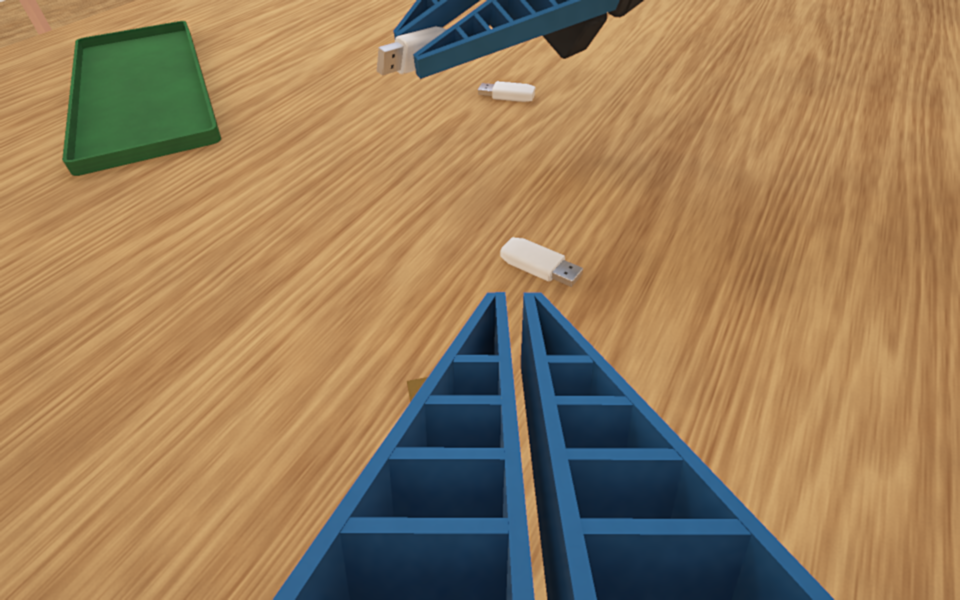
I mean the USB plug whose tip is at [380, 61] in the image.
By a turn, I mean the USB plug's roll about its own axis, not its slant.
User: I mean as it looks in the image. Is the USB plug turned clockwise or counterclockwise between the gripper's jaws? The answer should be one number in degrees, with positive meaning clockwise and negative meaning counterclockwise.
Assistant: -17
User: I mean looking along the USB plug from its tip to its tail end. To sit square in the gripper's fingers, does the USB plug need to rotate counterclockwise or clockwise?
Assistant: clockwise
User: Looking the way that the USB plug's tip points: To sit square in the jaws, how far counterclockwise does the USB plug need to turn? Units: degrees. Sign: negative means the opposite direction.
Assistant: 17
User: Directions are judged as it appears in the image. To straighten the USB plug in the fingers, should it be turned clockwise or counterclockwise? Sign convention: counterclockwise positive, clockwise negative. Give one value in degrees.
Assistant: -17
